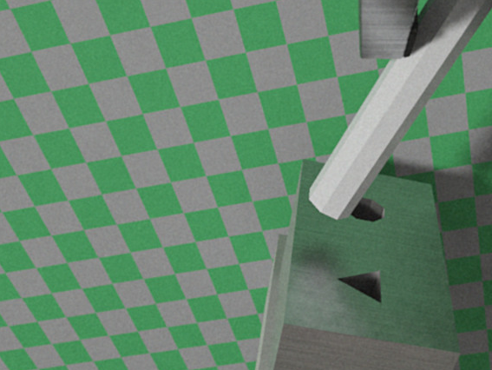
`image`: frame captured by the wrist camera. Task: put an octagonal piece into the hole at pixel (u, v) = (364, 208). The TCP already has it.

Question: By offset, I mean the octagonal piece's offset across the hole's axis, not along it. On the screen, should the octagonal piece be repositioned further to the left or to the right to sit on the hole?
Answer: It should be repositioned further to the right.
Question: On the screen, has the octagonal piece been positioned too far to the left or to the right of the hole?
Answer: It has been positioned too far to the left.
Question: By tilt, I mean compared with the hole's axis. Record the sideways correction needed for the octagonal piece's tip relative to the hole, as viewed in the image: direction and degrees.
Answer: Right, 17.1°
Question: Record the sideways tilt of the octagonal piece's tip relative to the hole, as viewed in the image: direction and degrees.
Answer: Left, 17.1°
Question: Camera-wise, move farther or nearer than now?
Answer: Farther
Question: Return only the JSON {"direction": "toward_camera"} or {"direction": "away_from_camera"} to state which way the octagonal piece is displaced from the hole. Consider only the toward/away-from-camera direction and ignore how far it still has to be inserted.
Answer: {"direction": "toward_camera"}
